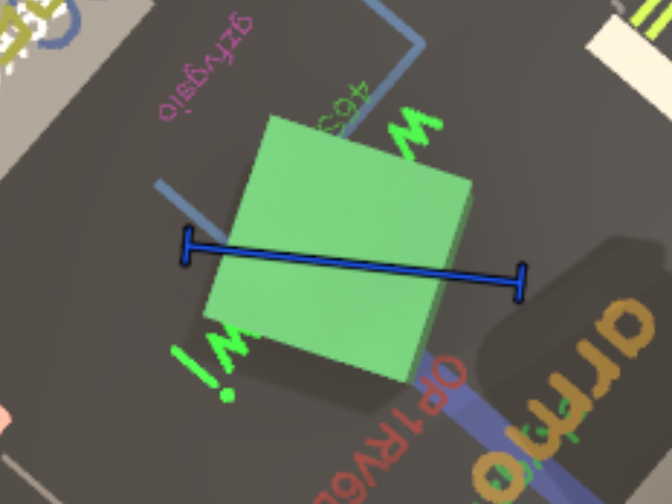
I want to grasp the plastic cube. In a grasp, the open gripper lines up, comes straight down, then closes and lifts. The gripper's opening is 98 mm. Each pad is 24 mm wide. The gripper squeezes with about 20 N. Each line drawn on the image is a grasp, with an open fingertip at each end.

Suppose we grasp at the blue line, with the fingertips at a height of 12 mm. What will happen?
It's held firmly, and lifts cleanly.
